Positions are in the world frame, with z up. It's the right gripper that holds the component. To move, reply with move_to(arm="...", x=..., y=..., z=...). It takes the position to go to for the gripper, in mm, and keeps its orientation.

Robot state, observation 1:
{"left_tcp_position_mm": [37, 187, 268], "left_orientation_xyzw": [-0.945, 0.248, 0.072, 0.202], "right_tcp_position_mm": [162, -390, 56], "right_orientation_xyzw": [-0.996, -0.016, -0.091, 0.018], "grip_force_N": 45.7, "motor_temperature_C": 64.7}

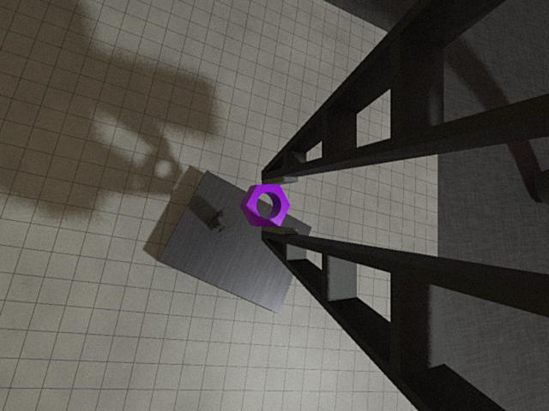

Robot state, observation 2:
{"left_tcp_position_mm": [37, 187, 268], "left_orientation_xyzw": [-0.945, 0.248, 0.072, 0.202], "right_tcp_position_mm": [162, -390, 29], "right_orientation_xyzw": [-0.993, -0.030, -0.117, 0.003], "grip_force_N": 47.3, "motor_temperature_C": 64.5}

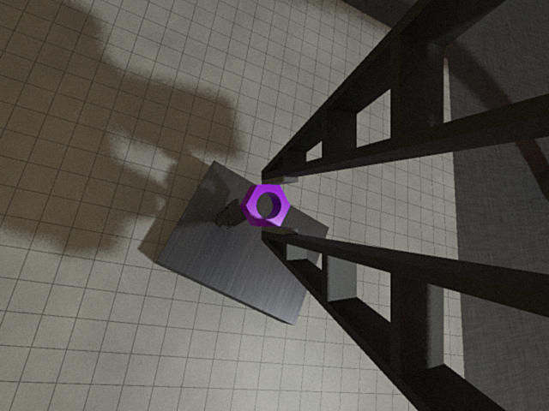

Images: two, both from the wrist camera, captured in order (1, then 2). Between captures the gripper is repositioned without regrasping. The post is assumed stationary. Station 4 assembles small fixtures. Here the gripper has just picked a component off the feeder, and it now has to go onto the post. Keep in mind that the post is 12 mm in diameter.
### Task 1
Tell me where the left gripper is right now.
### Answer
[37, 187, 268]

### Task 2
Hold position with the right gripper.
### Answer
move_to(arm="right", x=162, y=-390, z=29)
